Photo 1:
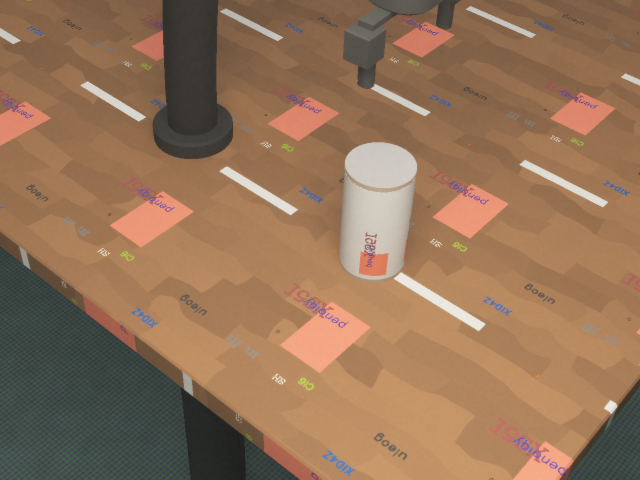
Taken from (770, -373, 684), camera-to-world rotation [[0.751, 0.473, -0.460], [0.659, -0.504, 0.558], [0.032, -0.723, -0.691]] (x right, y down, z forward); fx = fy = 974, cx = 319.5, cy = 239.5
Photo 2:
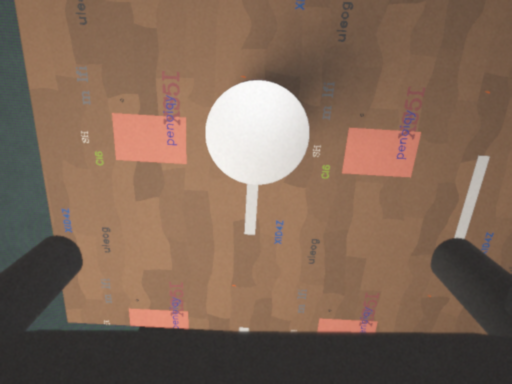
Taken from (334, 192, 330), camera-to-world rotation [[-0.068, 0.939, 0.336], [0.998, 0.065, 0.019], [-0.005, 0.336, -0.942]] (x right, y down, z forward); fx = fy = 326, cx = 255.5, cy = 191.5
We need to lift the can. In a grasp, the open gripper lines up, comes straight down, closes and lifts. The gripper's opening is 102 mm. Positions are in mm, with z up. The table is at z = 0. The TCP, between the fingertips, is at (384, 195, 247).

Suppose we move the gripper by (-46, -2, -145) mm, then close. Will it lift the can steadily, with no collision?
No.

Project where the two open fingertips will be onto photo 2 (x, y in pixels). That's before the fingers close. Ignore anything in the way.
(182, 81) and (335, 82)

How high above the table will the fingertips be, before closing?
102 mm

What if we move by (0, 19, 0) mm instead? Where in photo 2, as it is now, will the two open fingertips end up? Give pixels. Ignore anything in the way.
(146, 259) and (493, 261)

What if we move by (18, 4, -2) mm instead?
(105, 301) and (426, 303)

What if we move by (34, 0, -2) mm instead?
(96, 343) and (402, 345)

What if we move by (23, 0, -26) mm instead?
(122, 271) and (382, 273)

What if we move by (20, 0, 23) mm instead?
(44, 373) and (457, 376)
